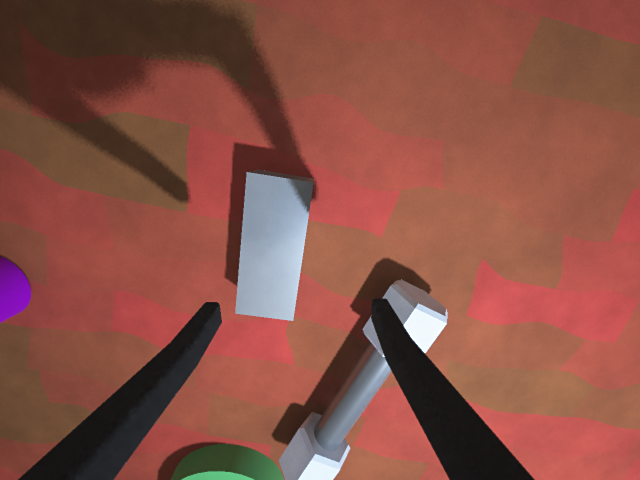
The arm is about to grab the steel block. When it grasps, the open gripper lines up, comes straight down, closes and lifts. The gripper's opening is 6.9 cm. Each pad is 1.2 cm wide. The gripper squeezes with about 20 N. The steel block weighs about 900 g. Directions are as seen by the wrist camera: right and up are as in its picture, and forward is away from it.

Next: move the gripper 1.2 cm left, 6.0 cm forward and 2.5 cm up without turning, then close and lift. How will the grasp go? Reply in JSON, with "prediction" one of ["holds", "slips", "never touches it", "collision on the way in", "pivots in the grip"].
{"prediction": "holds"}

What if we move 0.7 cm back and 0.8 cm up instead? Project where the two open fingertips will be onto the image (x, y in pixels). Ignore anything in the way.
(215, 298) and (374, 294)

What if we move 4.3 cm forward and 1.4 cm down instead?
(245, 317) and (358, 314)

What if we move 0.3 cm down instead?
(220, 319) and (371, 315)

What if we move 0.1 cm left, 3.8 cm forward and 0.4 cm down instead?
(242, 303) and (358, 301)
